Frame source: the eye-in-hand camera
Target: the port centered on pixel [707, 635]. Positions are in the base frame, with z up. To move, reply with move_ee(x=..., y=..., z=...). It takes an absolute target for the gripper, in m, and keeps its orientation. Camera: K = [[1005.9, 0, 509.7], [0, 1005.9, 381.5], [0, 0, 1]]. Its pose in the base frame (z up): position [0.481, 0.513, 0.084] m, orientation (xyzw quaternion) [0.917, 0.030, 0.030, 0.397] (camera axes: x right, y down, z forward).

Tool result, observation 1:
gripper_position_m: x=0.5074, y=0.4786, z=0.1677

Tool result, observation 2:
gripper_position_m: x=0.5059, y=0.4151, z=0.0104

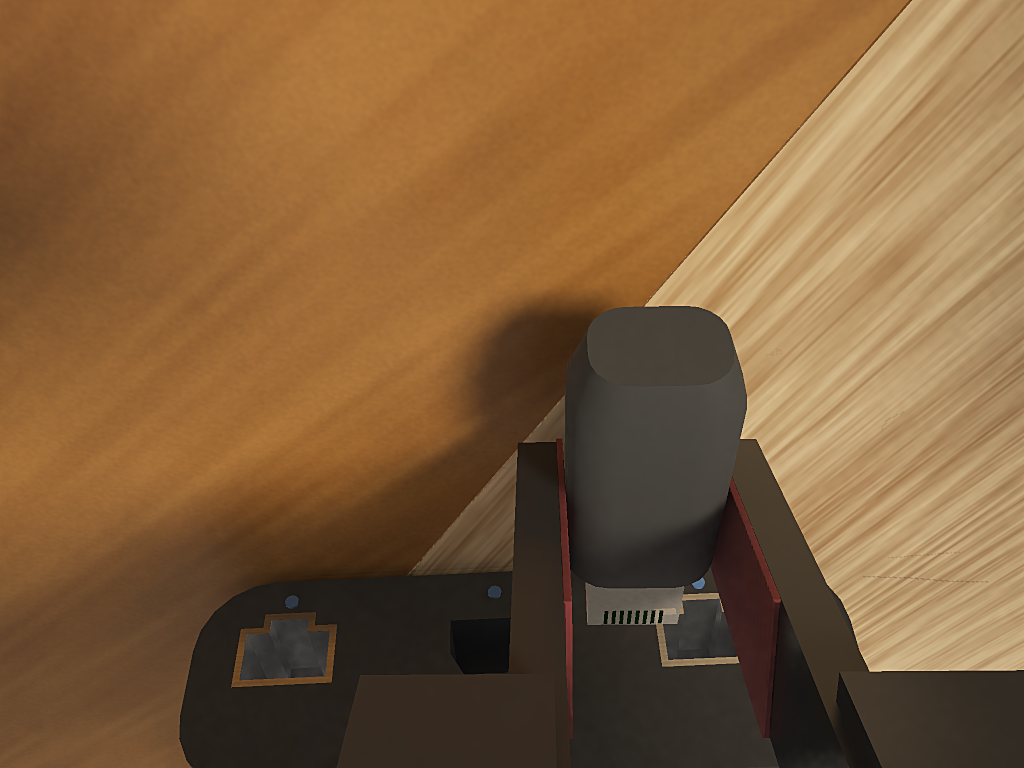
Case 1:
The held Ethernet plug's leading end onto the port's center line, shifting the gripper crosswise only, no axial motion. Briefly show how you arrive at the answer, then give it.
Now at x=0.5059, y=0.4151, z=0.0104
Move by x=0.0119, y=0.0014, z=-0.0023
x: 0.5059 + 0.0119 = 0.5178
y: 0.4151 + 0.0014 = 0.4165
z: 0.0104 - 0.0023 = 0.0081
Answer: move_ee(x=0.5178, y=0.4165, z=0.0081)
